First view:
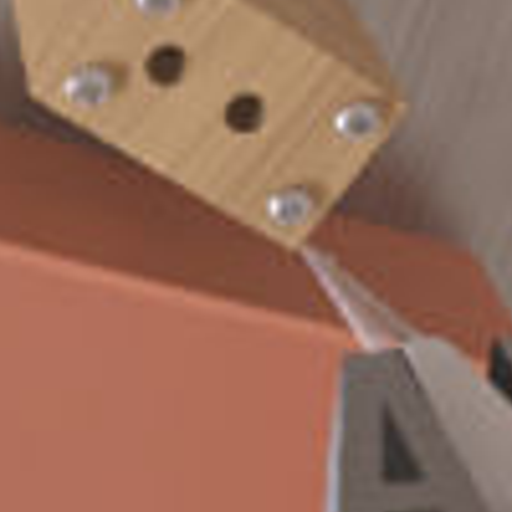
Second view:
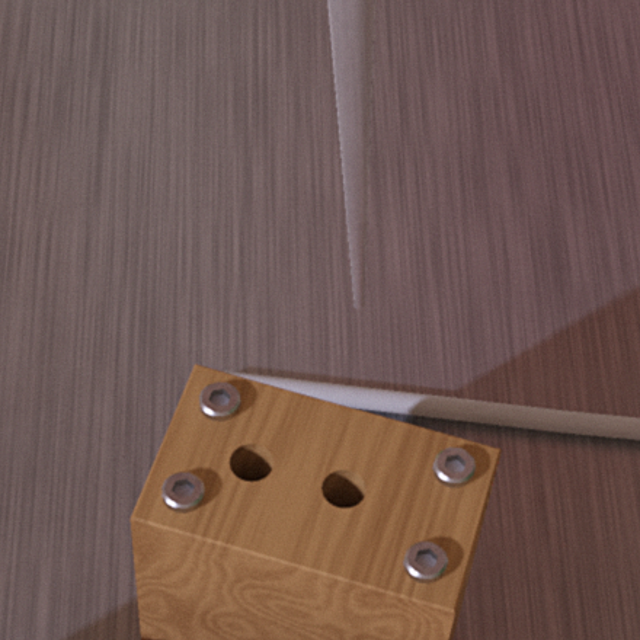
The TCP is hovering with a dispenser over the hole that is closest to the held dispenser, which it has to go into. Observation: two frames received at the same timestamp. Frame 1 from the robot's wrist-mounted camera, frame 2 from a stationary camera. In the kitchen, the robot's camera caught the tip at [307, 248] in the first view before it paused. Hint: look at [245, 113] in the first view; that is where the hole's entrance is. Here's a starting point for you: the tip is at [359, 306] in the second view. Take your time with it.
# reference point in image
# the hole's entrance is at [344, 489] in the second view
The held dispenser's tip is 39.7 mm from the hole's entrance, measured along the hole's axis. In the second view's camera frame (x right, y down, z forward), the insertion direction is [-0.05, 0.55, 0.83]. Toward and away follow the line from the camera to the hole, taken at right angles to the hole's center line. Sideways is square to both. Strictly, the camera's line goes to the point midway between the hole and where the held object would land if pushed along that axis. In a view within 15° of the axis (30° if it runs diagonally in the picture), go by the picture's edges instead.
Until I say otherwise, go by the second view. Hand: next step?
Swing the dispenser's back end 6° right and 14° toward the camera, pivoting on its tip. Move the dispenser 1 mm right and 1 mm toward the camera. Then slide it straight in.
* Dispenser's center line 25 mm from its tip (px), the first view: [359, 307]
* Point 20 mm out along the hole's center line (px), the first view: [274, 182]
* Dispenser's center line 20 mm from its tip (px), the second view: [355, 163]
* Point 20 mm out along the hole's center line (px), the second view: [353, 408]
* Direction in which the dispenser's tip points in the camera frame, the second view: [0.03, 0.74, 0.67]
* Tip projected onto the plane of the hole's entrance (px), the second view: [340, 479]
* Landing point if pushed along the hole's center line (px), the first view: [245, 103]

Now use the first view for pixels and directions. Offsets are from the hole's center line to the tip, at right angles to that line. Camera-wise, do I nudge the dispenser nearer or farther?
farther

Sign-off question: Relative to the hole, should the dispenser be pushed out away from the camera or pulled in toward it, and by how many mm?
Out away from the camera, 1 mm
